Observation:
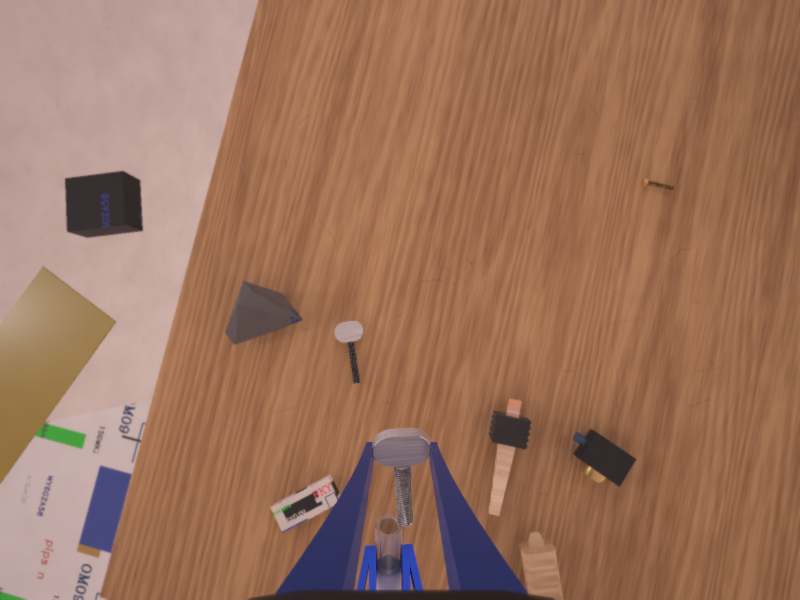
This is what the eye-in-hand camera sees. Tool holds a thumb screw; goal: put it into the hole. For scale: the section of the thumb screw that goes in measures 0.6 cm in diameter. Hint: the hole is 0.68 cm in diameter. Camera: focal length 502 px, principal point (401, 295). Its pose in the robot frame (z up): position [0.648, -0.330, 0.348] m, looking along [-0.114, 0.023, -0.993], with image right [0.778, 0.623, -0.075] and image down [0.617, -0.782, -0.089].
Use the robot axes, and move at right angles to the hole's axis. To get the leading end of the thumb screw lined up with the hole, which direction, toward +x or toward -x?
-x
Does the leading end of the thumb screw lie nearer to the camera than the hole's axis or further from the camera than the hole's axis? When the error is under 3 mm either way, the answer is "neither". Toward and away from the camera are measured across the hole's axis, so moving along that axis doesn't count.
neither
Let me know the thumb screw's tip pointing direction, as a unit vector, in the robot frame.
[0.53, -0.66, -0.54]
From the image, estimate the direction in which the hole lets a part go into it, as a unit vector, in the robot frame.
[0.49, -0.69, -0.53]
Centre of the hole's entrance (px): (388, 525)
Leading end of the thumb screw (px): (405, 520)
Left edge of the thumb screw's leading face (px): (397, 520)
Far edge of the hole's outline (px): (389, 517)
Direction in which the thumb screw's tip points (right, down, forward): [0.04, 0.89, 0.46]
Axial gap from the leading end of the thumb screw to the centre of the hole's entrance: 1.9 mm
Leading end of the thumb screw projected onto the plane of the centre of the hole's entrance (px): (405, 523)
